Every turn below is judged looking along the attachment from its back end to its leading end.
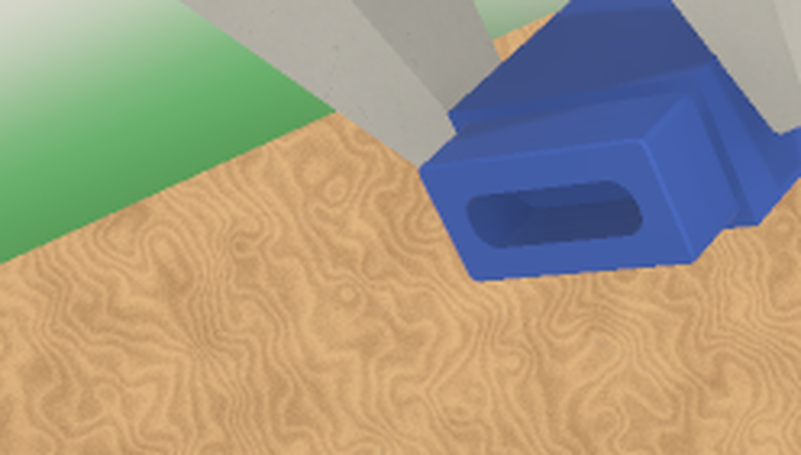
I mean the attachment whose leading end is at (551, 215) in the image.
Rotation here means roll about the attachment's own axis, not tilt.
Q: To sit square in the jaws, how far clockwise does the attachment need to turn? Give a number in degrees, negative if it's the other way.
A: 12
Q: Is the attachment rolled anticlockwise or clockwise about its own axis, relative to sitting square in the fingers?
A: Anticlockwise
